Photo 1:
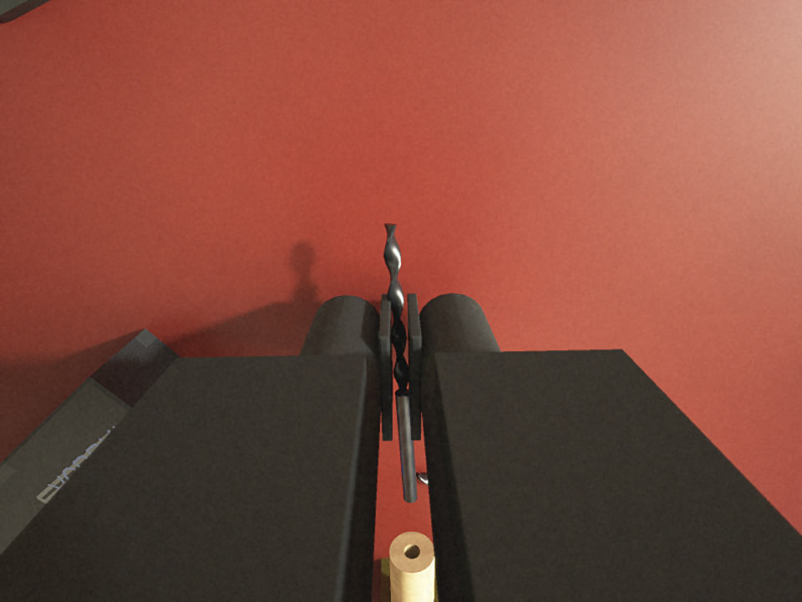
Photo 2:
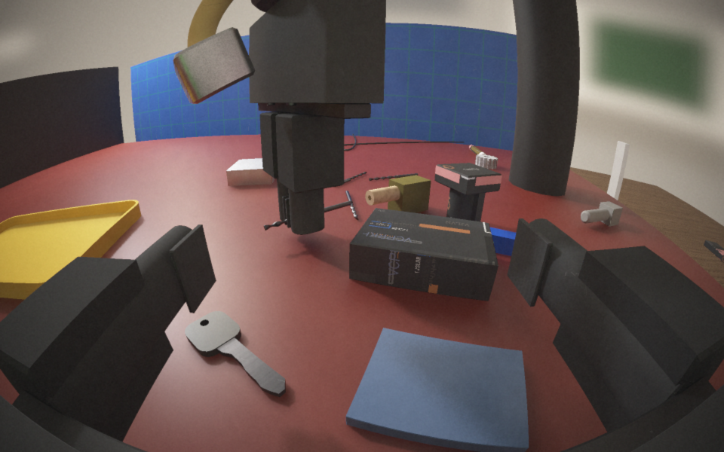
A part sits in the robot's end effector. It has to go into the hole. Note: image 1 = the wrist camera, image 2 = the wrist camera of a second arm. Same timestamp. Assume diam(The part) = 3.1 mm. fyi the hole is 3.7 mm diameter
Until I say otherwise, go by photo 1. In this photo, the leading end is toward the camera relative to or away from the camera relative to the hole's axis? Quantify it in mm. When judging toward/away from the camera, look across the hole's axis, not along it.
away, 1 mm

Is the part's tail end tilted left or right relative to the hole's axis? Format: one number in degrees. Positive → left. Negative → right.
+3

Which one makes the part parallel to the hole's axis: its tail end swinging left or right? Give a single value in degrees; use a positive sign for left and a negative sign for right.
-3

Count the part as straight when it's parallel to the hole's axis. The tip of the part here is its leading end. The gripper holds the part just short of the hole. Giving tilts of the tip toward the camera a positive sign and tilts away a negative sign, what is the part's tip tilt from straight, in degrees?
+3°
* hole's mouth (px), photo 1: x=412, y=551
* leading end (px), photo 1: x=410, y=498
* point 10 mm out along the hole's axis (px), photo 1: x=411, y=519
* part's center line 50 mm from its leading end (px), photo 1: x=394, y=278
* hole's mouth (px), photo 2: x=369, y=197
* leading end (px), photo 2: x=350, y=202
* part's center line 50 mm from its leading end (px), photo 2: x=279, y=223
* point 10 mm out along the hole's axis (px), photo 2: x=357, y=200
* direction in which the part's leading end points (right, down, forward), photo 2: [0.80, -0.27, 0.53]
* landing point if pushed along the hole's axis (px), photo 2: x=369, y=198
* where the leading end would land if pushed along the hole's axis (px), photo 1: x=411, y=548

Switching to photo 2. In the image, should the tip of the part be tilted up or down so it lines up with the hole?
down

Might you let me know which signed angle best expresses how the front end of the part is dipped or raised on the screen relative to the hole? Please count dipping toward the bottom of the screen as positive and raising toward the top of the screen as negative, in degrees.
-4°
